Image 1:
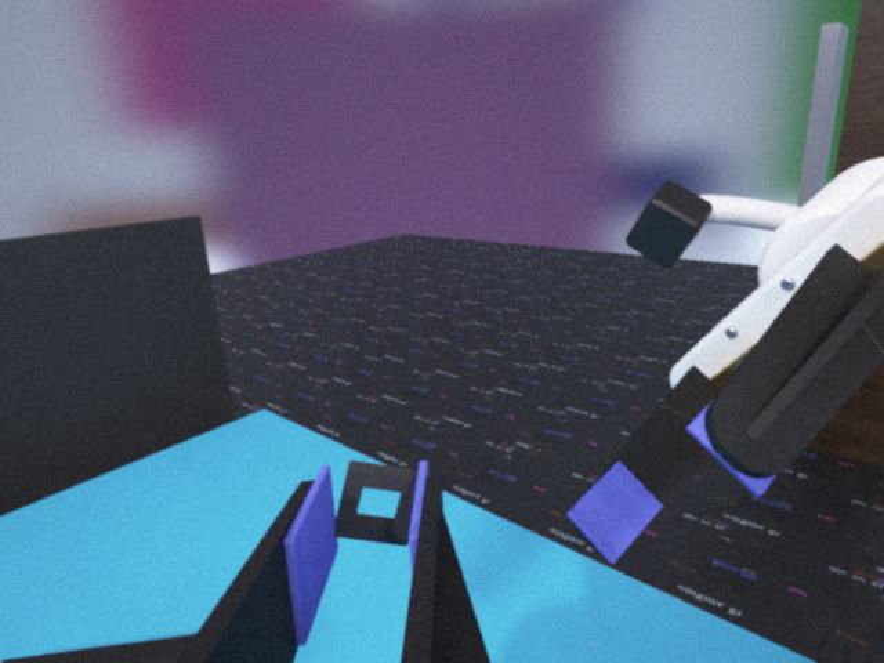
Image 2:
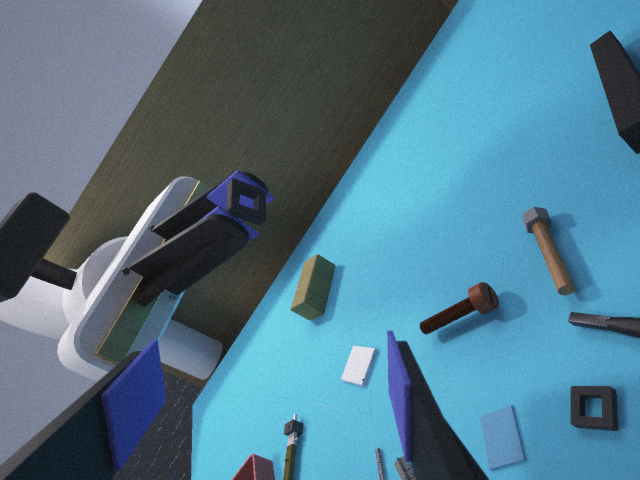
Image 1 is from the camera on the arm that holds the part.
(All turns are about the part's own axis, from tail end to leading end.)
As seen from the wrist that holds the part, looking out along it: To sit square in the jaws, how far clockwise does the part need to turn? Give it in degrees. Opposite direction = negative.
-17.6

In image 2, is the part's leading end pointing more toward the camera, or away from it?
toward

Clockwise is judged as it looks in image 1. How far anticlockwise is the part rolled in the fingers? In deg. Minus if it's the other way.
-17.6

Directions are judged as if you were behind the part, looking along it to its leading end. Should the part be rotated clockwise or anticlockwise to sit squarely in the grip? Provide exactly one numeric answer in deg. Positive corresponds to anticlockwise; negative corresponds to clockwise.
17.6
